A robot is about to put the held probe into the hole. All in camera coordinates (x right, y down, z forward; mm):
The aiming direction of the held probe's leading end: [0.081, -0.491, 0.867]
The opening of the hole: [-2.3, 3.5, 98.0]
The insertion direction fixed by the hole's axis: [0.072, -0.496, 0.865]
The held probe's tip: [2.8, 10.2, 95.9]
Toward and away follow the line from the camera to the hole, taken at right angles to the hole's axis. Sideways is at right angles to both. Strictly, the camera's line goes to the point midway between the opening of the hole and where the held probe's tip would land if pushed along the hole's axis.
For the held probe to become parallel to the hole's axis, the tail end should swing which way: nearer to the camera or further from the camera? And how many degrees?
0 degrees
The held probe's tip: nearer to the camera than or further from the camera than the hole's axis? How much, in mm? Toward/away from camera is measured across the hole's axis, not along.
4.2 mm further
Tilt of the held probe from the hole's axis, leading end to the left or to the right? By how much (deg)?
1 degree right
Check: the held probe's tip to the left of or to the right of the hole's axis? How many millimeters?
5.8 mm right
